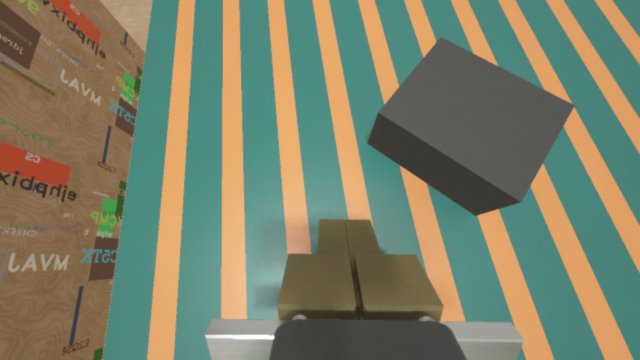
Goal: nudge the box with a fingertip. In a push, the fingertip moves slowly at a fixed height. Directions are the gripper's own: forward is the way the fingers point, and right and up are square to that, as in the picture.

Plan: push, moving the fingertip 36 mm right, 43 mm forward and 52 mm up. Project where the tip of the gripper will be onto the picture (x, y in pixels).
[398, 117]

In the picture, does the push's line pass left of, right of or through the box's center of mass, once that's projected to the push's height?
Left of it

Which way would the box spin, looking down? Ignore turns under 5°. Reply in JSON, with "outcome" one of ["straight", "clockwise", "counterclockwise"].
{"outcome": "clockwise"}
